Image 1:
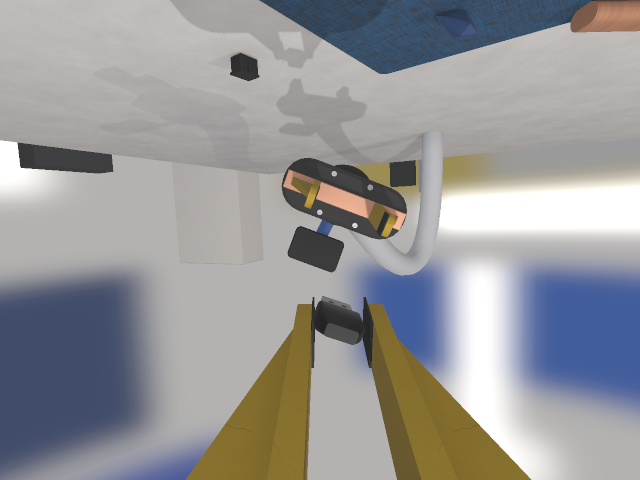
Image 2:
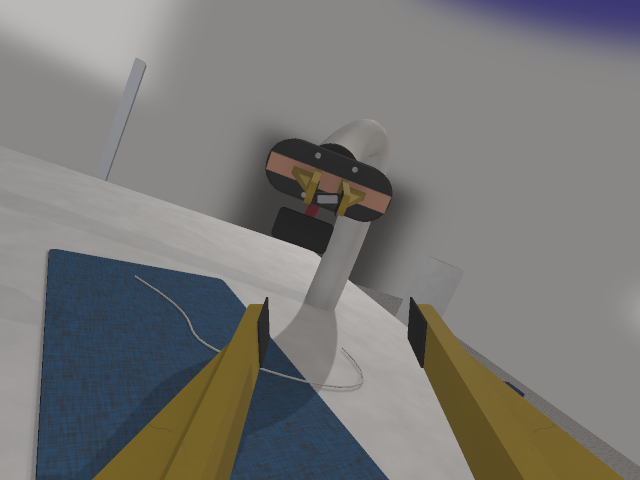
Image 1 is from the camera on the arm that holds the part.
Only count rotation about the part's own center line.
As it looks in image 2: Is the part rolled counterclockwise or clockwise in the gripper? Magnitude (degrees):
counterclockwise, 20°
